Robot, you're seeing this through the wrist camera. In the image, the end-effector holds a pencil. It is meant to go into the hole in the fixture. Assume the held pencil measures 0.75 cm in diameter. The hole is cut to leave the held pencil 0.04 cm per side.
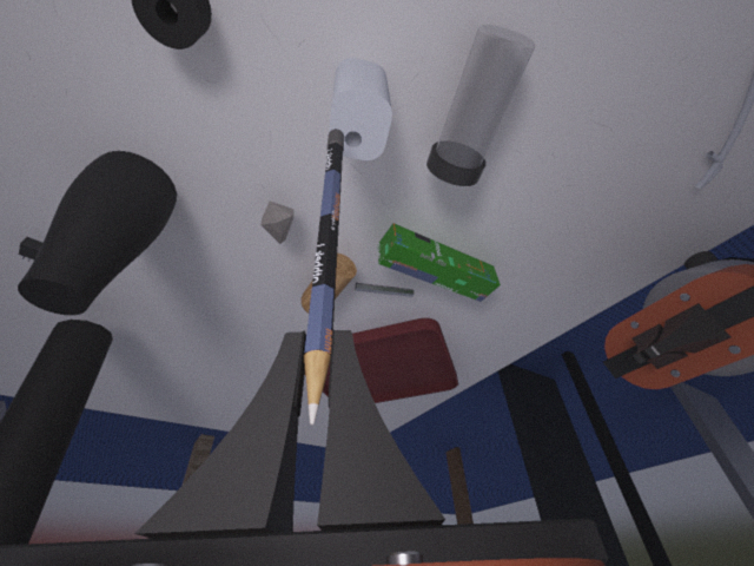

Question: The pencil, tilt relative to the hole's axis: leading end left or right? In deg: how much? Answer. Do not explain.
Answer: 0°
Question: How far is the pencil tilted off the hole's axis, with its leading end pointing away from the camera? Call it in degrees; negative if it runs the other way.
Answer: 0
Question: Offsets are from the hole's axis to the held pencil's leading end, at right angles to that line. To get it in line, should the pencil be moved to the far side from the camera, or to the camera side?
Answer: To the far side from the camera, 4.9 mm.
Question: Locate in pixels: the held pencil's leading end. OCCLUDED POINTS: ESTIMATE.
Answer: (336, 135)
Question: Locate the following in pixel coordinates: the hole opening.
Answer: (353, 139)
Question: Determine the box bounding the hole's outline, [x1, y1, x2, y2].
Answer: [344, 131, 361, 147]
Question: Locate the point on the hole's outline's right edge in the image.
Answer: (361, 140)
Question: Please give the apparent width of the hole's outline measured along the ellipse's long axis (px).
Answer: 17 px
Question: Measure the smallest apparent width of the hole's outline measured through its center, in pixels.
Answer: 16 px
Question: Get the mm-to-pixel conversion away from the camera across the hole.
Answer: 2.0
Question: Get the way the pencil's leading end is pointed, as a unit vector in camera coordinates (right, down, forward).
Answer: [-0.04, -0.74, 0.67]
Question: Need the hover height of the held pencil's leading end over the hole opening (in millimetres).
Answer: 7.9 mm
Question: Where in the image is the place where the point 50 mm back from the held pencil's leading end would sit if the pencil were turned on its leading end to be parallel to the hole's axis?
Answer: (331, 198)
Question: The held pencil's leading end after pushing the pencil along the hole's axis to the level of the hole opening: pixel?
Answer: (337, 128)
